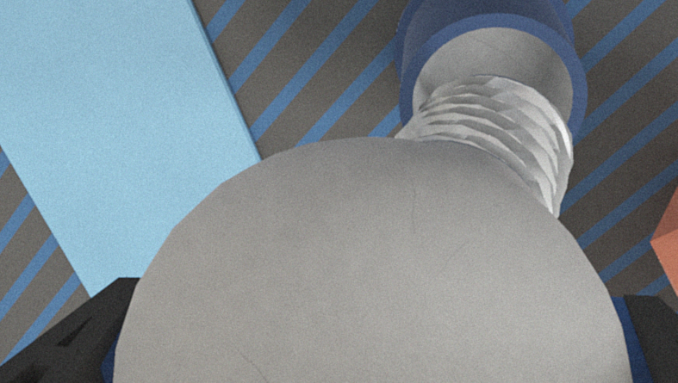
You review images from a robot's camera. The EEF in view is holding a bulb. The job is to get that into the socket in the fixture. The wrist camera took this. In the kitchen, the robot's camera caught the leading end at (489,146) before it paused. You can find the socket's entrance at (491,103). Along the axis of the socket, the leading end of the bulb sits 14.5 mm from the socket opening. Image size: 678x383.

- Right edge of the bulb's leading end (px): (566,142)
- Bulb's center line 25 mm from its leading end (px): (448,226)
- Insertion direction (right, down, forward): [0.14, -0.48, 0.87]
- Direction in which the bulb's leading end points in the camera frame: [0.40, -0.45, 0.80]
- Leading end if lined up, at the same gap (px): (497,139)
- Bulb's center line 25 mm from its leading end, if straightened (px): (502,231)
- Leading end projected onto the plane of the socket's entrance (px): (484,110)
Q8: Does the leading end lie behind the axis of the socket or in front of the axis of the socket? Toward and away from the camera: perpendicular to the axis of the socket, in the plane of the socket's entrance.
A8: Behind
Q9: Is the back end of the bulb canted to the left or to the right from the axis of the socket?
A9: Left
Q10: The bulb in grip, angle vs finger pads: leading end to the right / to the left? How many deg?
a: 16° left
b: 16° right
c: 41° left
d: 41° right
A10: b
